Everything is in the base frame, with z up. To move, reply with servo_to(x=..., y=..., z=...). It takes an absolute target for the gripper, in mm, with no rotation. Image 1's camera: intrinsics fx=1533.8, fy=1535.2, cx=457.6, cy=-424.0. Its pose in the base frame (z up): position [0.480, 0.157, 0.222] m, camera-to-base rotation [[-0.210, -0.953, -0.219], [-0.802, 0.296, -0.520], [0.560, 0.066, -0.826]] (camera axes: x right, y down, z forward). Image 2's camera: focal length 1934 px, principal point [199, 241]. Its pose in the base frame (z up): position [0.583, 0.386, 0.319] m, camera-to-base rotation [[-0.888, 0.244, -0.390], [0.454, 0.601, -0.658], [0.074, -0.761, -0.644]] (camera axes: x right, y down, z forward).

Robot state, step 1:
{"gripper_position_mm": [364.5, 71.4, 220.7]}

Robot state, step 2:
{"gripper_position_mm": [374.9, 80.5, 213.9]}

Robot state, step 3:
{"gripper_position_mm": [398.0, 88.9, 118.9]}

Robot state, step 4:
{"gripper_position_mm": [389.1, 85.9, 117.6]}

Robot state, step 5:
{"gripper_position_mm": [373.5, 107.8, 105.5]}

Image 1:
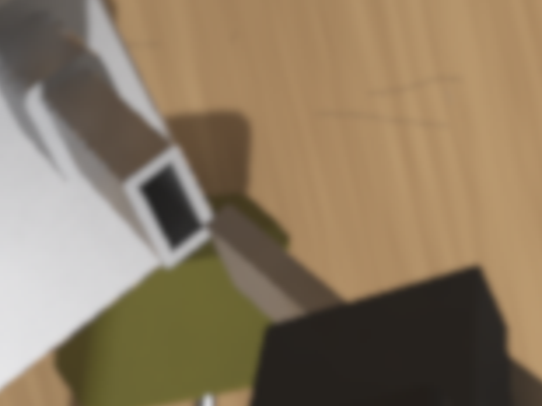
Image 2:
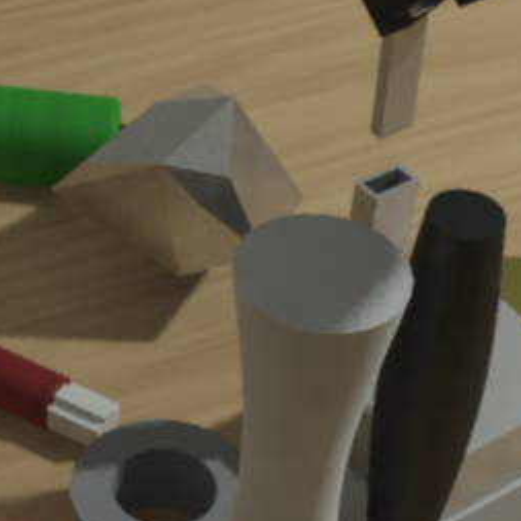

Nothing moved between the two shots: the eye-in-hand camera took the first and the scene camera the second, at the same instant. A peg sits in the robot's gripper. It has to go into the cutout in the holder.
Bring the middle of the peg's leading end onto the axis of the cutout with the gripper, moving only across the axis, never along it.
servo_to(x=373.5, y=109.7, z=105.5)
